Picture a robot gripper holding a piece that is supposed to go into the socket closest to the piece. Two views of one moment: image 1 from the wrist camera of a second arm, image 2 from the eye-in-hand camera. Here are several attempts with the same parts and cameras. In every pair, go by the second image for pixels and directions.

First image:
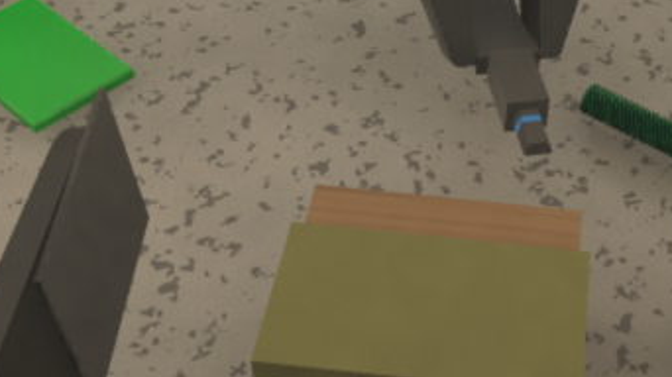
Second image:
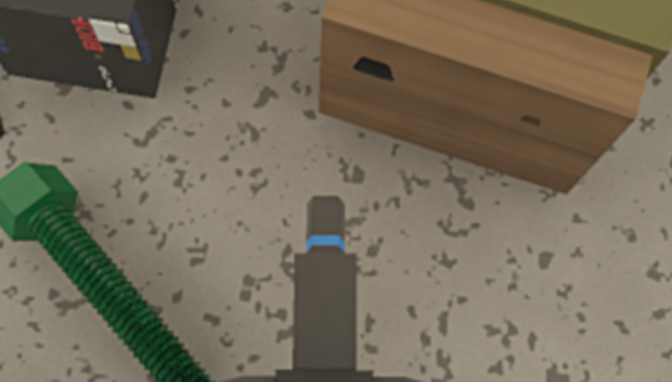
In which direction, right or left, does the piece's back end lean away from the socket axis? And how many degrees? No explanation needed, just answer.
right, 18°
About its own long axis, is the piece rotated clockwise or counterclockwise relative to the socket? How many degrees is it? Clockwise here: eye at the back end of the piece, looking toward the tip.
counterclockwise, 1°
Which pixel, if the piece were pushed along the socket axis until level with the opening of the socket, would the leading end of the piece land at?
(374, 68)
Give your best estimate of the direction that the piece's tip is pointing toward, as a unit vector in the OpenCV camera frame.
[0.01, -0.98, 0.22]

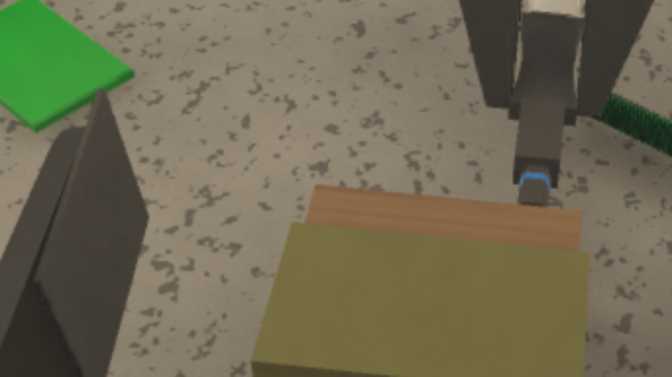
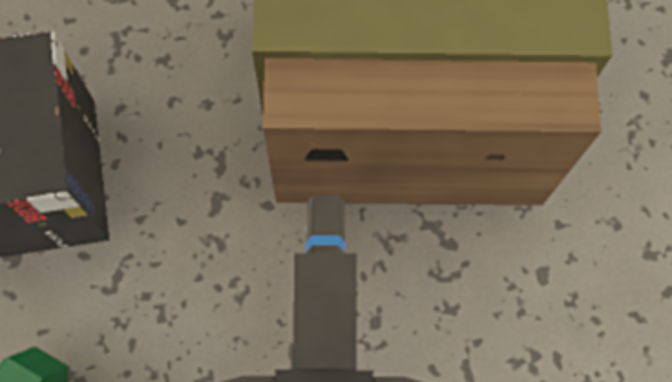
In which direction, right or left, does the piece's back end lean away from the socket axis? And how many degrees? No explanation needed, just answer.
0°
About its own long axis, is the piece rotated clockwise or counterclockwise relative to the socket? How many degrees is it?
0°
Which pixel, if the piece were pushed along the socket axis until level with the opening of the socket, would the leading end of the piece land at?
(326, 155)
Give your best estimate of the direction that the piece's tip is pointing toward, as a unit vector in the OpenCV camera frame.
[0.01, -0.98, 0.22]

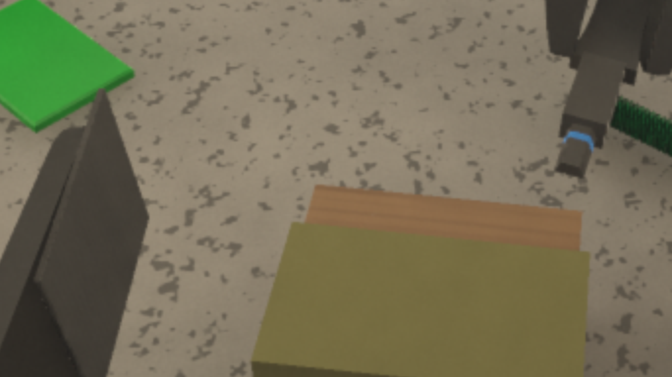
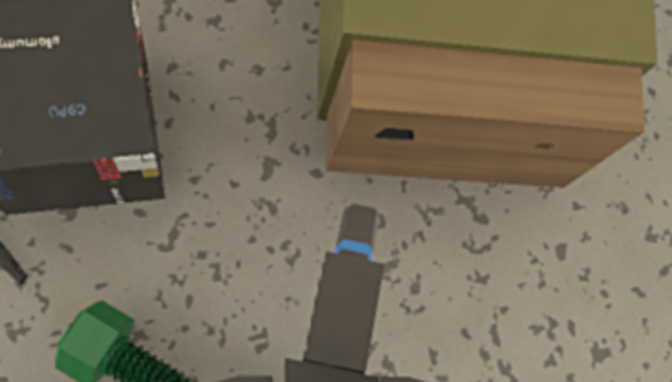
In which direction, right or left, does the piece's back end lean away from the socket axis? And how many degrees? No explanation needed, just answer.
left, 9°
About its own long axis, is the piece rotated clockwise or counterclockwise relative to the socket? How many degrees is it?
counterclockwise, 3°
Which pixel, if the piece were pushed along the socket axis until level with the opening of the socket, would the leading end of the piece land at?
(363, 121)
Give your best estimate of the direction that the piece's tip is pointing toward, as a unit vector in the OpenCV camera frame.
[0.18, -0.93, 0.32]

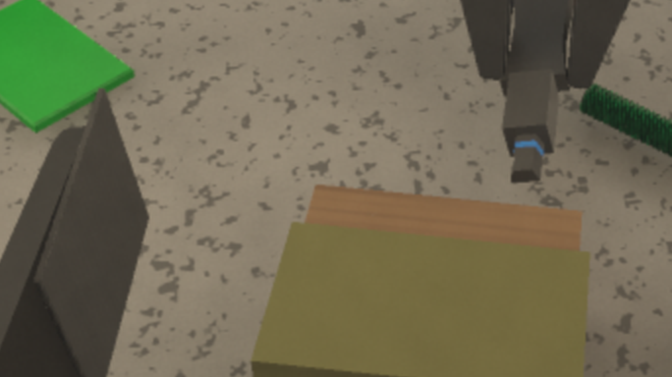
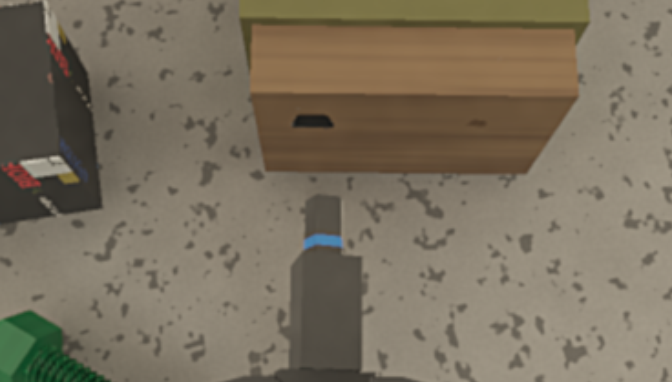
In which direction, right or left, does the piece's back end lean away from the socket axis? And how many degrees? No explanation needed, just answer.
0°
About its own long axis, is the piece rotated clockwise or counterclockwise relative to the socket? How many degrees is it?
clockwise, 15°
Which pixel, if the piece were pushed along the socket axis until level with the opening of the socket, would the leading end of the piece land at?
(326, 115)
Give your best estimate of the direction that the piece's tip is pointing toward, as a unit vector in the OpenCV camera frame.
[0.01, -0.98, 0.21]

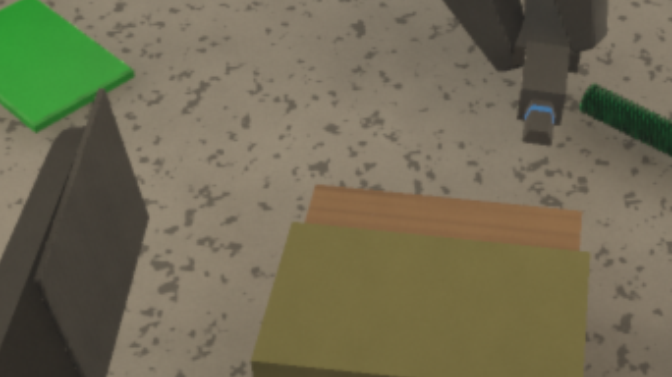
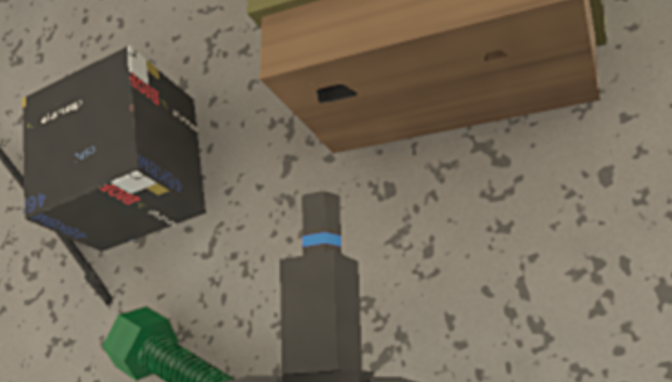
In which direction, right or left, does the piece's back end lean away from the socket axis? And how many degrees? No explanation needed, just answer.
right, 2°
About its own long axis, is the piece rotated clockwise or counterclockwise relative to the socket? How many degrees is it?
counterclockwise, 3°
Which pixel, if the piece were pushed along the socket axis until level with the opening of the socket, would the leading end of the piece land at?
(319, 73)
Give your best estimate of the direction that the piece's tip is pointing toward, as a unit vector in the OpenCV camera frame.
[-0.03, -0.99, 0.15]

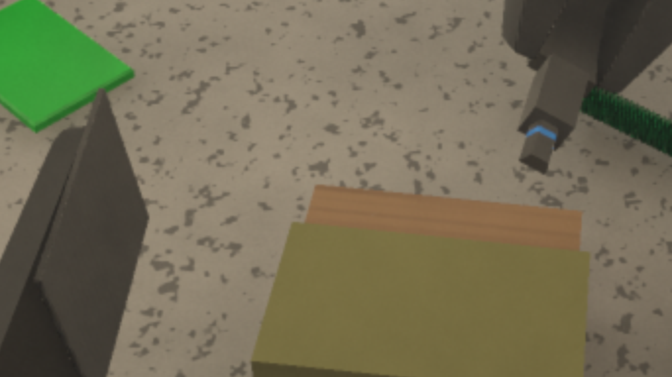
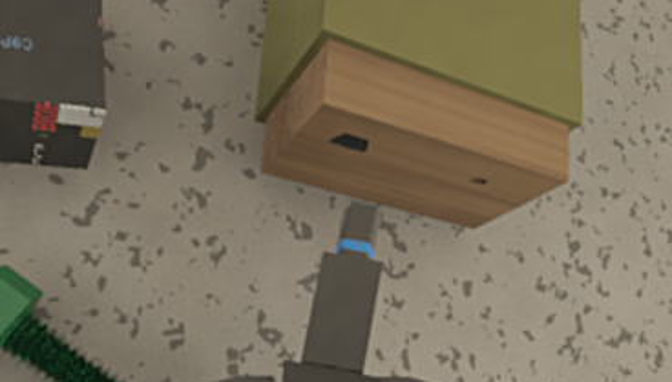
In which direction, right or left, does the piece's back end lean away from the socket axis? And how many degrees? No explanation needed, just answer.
left, 7°
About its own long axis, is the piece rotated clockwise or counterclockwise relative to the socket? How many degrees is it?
counterclockwise, 25°
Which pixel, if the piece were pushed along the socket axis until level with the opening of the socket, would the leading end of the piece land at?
(368, 128)
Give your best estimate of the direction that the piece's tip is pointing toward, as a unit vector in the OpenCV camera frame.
[0.18, -0.94, 0.29]
